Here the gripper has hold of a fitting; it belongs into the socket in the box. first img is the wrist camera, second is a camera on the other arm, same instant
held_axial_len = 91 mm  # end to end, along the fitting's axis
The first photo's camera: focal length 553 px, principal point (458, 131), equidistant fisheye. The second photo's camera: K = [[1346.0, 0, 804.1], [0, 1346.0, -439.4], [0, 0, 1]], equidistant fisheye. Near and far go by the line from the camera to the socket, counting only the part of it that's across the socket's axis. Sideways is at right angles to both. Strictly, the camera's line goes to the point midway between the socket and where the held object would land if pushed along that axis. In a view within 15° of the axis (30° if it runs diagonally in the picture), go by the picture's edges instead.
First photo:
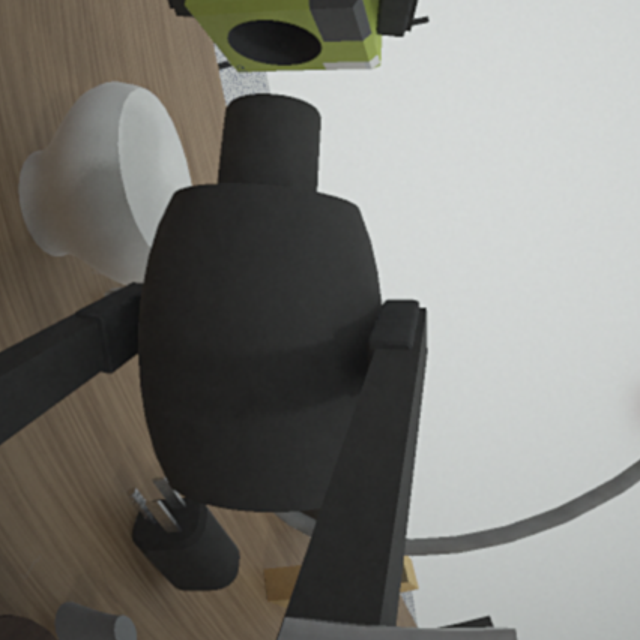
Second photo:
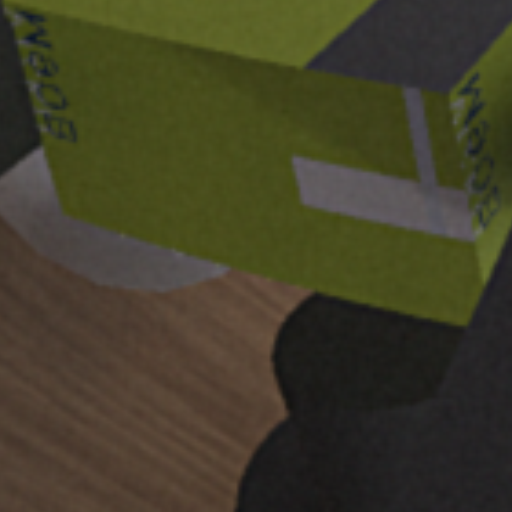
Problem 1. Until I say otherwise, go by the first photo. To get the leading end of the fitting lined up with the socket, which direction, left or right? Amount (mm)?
2.3 mm left
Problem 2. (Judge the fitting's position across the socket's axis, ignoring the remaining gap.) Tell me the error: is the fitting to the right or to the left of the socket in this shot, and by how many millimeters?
To the right, 2.3 millimeters
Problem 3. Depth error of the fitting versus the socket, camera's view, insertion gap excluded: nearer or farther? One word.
nearer
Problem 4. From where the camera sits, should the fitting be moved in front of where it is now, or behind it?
behind
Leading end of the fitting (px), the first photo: (273, 111)
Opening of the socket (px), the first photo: (274, 44)
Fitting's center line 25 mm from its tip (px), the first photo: (266, 208)
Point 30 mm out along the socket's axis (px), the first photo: (260, 149)
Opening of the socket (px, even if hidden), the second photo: (328, 177)
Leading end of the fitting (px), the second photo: (382, 336)
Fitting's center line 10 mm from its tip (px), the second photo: (401, 401)
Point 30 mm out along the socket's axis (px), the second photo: (381, 390)
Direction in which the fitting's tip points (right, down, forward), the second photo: [-0.05, -0.99, -0.15]
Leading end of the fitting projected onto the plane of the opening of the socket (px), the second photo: (347, 186)
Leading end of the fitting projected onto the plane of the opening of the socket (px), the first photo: (282, 42)
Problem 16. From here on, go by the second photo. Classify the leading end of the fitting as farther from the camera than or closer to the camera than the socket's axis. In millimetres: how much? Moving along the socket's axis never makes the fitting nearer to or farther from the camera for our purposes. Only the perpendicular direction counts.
2.3 mm closer
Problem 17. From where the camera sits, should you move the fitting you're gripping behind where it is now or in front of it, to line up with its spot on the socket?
Behind
